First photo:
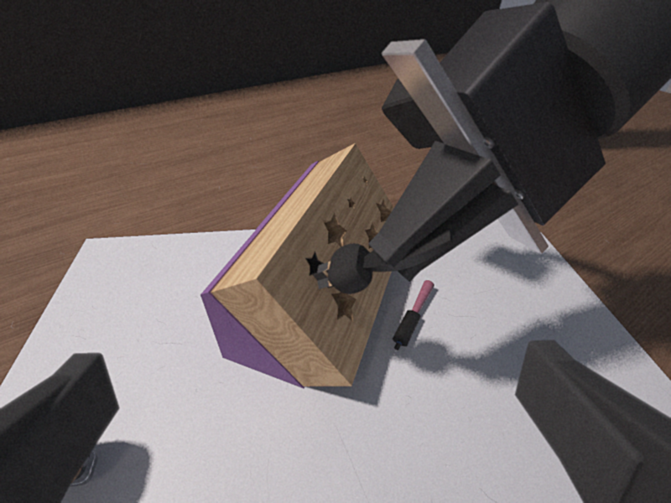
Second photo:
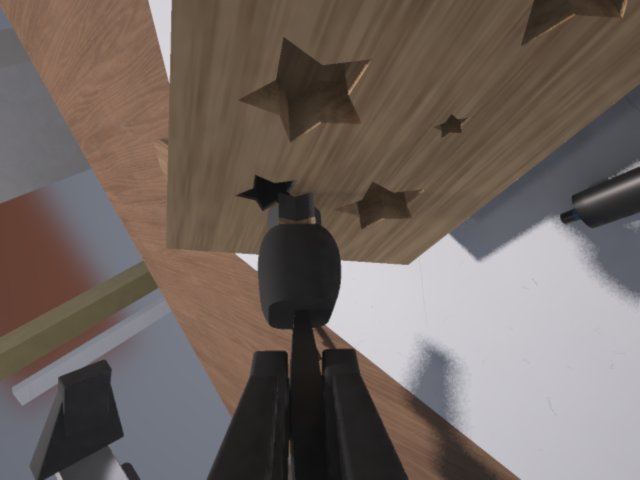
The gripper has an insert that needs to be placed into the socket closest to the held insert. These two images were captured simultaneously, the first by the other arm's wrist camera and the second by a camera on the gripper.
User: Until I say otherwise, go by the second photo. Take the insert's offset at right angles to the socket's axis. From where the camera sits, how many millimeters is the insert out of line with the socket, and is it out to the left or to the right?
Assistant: 6.0 mm, to the right

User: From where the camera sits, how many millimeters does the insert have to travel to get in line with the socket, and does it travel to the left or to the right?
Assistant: 6.0 mm, to the left

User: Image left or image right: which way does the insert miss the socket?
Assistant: Image right

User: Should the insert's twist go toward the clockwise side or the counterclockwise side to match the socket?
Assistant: clockwise

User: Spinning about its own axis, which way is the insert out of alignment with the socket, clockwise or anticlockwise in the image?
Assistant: It's out anticlockwise.

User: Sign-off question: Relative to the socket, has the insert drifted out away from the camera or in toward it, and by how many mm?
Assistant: Out away from the camera, 5.0 mm

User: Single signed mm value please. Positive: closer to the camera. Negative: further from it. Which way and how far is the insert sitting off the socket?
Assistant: -5.0

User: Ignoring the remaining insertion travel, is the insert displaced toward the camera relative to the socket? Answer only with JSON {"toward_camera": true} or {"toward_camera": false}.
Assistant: {"toward_camera": false}

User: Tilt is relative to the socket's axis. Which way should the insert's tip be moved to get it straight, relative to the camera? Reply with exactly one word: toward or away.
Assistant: toward
